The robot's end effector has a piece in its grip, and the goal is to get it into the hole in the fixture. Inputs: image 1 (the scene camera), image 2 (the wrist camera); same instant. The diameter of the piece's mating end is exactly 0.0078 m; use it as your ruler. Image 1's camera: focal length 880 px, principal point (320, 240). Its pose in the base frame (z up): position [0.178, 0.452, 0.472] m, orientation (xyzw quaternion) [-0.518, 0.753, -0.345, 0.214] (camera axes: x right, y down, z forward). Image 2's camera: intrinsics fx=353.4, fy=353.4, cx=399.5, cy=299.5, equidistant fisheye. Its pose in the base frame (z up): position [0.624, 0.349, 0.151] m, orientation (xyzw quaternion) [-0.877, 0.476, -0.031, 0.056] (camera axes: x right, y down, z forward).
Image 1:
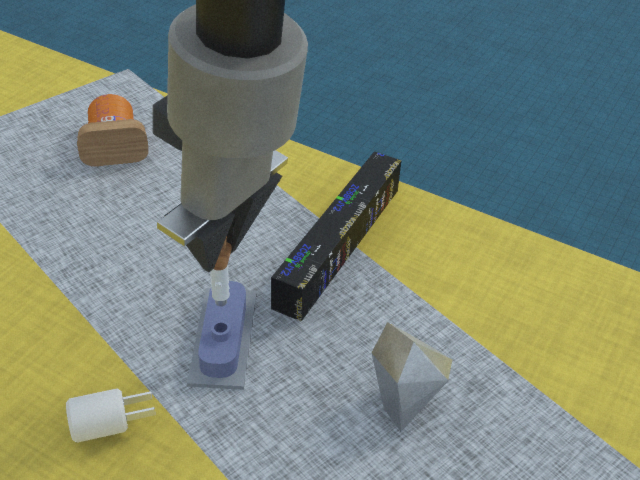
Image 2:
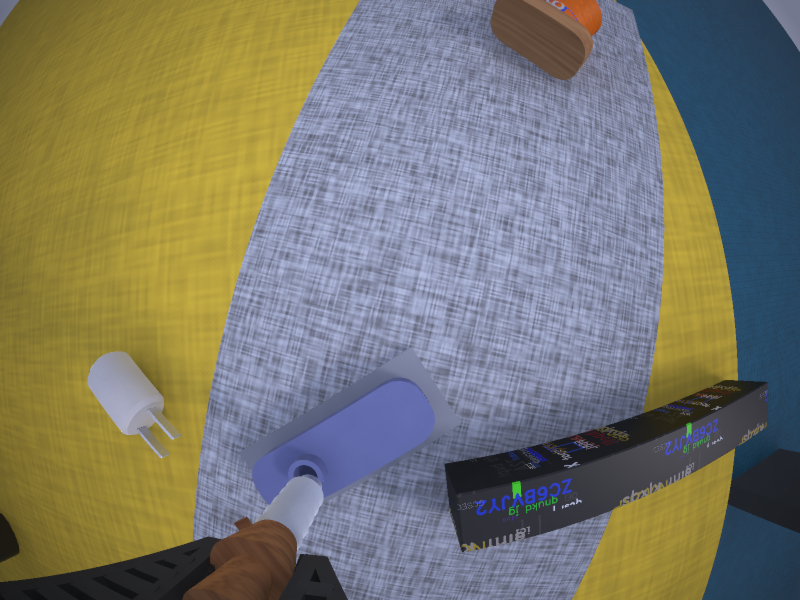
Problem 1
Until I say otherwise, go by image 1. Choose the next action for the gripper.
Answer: Shift the piece 1.3 mm left and 7.0 mm closer to the camera. Then guide it straight in.

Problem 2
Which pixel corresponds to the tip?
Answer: (221, 302)

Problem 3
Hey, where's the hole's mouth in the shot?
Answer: (220, 327)

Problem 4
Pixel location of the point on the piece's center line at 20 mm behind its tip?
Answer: (219, 281)

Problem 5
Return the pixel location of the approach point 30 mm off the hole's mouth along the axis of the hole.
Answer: (218, 296)

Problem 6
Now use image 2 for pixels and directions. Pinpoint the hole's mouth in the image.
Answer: (305, 476)

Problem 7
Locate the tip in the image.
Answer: (309, 485)

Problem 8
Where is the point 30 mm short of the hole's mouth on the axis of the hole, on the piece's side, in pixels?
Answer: (279, 511)

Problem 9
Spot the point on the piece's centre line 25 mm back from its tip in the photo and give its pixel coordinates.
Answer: (285, 521)

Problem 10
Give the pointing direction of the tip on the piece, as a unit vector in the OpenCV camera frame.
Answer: [0.00, 0.13, 0.99]

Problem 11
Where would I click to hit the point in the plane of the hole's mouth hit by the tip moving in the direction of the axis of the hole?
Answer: (321, 468)

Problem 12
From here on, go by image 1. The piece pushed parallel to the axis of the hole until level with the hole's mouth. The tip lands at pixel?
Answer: (222, 319)

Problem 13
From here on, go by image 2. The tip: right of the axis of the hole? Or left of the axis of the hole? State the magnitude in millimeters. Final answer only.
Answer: 6.0 mm right
